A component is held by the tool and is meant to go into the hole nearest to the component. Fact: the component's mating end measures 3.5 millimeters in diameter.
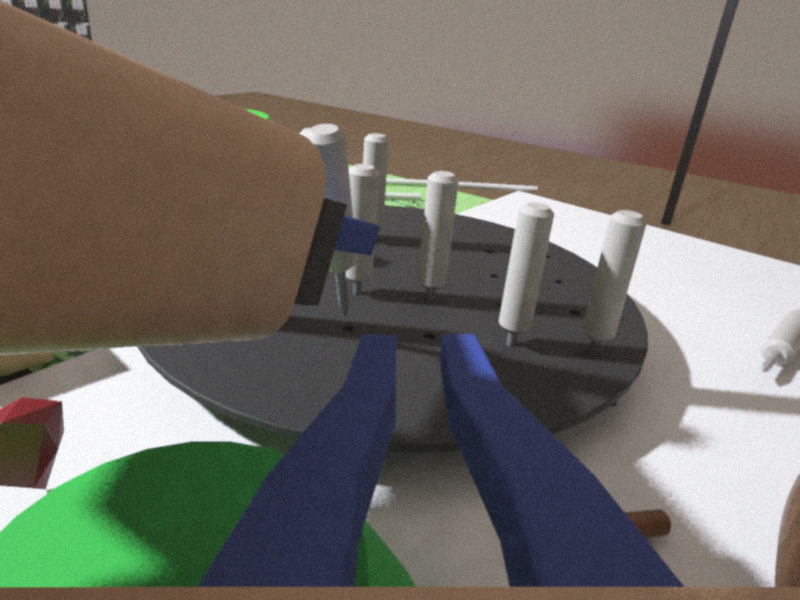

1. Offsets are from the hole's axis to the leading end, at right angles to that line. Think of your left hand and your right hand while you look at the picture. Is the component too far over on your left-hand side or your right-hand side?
It's too far over on the left-hand side.

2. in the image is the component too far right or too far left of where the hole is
too far left

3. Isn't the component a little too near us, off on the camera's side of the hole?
Yes

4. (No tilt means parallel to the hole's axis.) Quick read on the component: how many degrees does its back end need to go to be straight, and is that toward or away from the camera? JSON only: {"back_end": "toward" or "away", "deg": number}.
{"back_end": "away", "deg": 10.9}

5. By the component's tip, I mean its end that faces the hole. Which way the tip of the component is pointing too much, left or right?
It points too much to the right.
